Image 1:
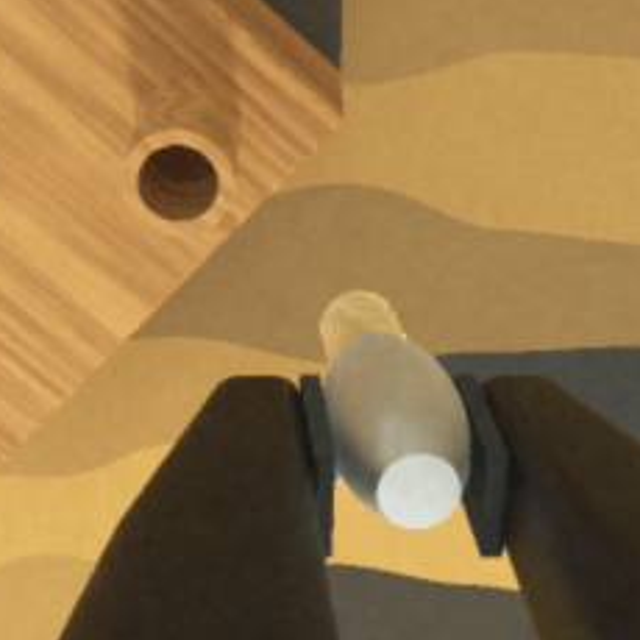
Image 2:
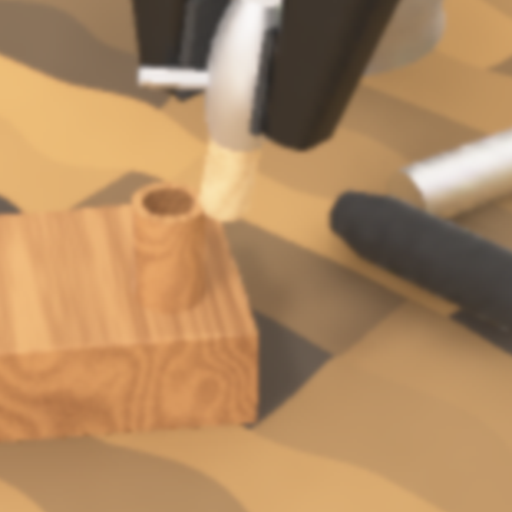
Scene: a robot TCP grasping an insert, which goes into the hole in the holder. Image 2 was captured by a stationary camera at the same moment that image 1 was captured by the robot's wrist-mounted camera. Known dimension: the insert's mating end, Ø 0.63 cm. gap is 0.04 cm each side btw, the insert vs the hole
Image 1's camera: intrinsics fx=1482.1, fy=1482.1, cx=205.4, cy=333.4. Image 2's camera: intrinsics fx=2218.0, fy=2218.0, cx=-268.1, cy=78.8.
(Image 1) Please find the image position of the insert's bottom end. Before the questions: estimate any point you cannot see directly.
(356, 321)

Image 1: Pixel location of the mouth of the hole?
(177, 183)

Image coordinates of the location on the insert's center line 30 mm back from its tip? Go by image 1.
(416, 484)

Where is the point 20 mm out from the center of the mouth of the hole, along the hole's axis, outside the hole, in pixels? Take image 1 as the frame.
(158, 282)

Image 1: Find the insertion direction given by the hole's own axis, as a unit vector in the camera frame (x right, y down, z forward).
[0.06, -0.46, 0.89]

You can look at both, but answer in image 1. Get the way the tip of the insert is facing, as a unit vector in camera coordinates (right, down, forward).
[-0.03, -0.36, 0.93]

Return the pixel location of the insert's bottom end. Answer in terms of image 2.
(223, 210)

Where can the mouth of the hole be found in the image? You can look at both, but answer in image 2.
(168, 202)

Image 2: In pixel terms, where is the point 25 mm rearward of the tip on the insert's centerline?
(253, 39)

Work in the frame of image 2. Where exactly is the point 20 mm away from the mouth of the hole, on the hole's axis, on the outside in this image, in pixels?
(168, 76)

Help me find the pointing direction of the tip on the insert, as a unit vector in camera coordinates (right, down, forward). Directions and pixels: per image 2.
[-0.04, 0.87, 0.50]

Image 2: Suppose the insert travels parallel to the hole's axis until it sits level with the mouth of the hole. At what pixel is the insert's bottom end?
(222, 271)

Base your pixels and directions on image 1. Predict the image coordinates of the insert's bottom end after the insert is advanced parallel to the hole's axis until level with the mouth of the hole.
(352, 272)

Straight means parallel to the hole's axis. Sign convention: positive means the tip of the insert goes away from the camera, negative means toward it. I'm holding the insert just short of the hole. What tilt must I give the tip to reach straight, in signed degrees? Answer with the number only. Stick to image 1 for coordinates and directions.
-7

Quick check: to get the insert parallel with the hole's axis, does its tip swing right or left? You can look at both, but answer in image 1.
right

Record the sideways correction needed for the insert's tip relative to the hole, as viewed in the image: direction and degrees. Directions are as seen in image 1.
Right, 5°

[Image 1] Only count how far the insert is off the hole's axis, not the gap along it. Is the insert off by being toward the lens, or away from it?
Away from the lens, 7.7 mm.

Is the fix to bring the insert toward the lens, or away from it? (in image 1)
Toward the lens, 7.7 mm.

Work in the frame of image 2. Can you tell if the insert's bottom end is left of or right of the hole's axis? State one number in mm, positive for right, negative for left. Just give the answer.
7.1

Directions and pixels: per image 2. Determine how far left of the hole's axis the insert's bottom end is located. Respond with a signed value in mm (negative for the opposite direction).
-7.1
